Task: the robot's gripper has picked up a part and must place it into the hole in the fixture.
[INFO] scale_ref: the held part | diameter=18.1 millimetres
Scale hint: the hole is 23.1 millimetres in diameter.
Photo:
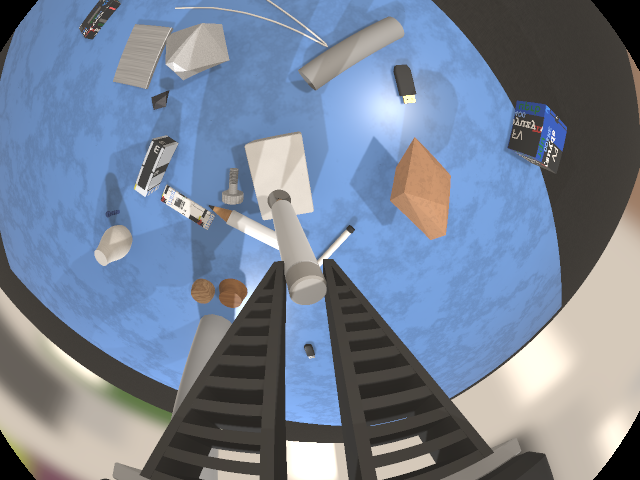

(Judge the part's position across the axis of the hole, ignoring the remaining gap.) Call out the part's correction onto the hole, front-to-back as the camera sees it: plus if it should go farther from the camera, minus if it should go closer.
+4.1 mm
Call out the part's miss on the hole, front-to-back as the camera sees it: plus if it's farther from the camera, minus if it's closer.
-4.1 mm
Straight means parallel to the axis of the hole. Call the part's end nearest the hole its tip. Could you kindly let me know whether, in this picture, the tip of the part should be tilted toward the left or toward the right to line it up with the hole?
The tip should be tilted toward the right.
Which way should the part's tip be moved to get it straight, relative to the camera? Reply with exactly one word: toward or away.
toward
